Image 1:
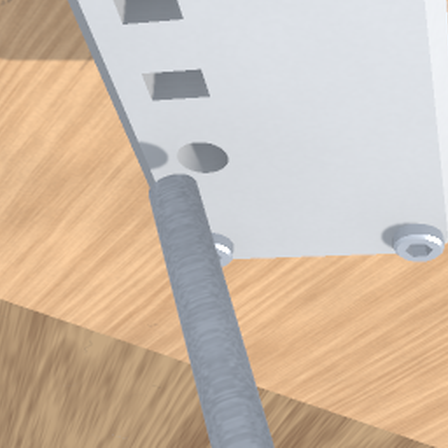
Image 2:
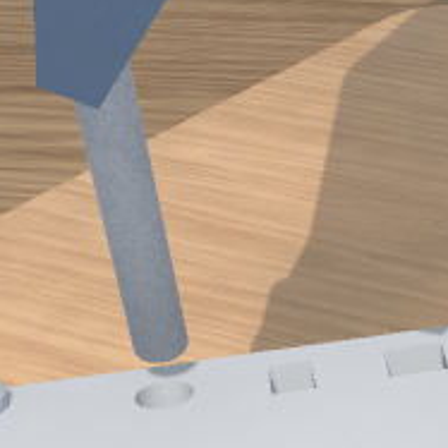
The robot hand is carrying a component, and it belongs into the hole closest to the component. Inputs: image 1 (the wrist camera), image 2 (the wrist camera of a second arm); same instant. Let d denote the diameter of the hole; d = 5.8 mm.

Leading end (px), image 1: (172, 189)
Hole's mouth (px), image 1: (202, 157)
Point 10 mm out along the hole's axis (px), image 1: (193, 234)
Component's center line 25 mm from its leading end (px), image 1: (230, 400)
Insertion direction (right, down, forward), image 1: [0.09, -0.73, 0.68]
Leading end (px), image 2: (160, 343)
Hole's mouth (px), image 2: (164, 394)
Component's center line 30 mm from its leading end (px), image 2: (109, 116)
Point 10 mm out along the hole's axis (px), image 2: (149, 306)
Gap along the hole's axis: 4.4 mm
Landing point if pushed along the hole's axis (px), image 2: (167, 381)
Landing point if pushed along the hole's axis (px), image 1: (177, 157)

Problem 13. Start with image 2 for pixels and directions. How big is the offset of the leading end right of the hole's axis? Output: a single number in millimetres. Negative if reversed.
0.5

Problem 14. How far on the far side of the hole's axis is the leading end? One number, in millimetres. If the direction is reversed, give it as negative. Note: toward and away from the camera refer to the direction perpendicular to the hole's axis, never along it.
2.9

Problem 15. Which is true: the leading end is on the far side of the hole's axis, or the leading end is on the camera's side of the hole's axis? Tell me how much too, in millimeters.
Far side, 2.9 mm

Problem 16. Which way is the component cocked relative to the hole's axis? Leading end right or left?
Right

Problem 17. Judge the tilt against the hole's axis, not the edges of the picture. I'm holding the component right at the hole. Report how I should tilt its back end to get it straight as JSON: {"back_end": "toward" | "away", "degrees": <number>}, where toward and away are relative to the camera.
{"back_end": "away", "degrees": 19}

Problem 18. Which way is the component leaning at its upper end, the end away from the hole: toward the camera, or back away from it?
Toward the camera
